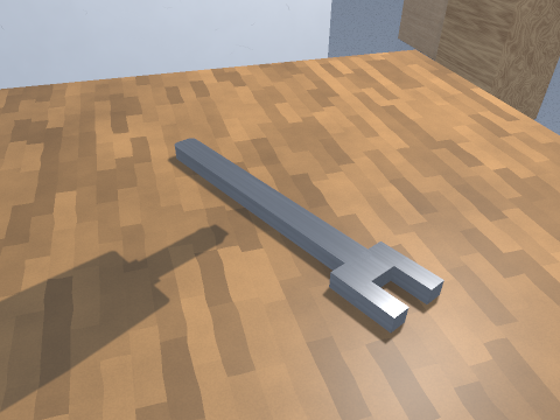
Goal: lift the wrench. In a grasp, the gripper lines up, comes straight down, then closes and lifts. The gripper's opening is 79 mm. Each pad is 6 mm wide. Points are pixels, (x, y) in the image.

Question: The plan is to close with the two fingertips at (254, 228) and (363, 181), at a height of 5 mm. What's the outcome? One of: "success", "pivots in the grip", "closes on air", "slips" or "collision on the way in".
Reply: success
